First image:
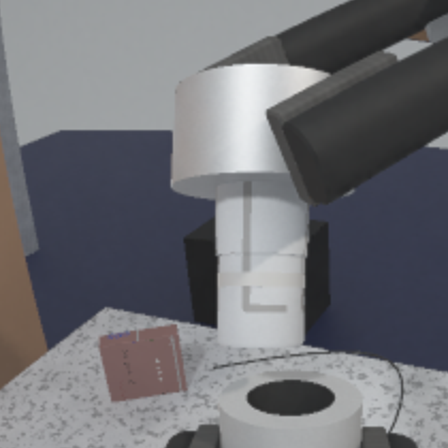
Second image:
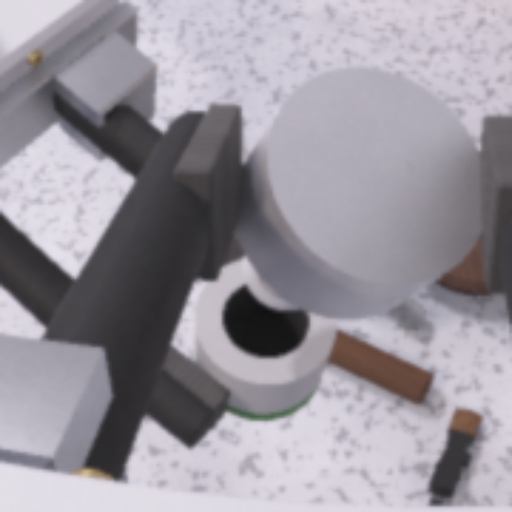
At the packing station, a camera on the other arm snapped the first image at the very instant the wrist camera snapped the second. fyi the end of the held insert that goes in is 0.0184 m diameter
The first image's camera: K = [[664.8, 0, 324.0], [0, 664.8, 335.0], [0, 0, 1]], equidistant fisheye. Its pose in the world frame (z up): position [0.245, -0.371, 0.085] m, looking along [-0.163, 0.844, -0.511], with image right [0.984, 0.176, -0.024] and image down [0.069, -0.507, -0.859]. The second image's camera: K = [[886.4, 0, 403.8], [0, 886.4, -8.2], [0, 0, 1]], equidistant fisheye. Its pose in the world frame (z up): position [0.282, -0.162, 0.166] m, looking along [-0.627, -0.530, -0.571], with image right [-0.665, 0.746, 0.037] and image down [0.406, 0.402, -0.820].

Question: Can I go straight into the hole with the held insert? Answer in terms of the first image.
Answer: No. Swing the held insert's back end 15.5° toward the viewer, pivoting on its tip. Move the held insert 6.5 mm to the right and 0.8 mm away from the viewer. Then guide it straight in.
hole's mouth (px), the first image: [290, 396]
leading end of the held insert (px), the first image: [260, 345]
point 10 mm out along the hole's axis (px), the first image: [290, 354]
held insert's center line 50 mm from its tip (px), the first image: [265, 115]
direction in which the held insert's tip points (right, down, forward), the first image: [-0.01, 1.00, 0.05]
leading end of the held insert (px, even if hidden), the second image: [283, 270]
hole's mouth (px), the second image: [265, 318]
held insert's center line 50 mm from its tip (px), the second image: [371, 182]
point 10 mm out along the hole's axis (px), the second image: [269, 299]
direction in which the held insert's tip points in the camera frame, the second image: [-0.41, 0.56, 0.72]
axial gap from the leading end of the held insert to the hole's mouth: 12.5 mm
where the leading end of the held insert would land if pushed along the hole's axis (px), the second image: [278, 296]
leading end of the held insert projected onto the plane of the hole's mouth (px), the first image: [261, 398]
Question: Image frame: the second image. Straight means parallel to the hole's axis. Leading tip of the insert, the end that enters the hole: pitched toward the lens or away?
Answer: Away
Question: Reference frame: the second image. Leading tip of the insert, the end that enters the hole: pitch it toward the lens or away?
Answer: Toward the lens
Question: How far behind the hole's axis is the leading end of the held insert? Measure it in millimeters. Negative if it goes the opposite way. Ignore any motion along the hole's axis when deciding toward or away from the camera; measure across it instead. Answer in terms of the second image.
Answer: +6.2
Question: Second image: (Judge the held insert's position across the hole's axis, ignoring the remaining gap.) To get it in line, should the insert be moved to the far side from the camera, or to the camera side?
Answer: To the camera side, 6.2 mm.
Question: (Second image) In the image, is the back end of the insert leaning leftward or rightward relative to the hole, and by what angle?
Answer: Rightward, 13.6°
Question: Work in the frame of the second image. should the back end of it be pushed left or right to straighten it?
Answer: left
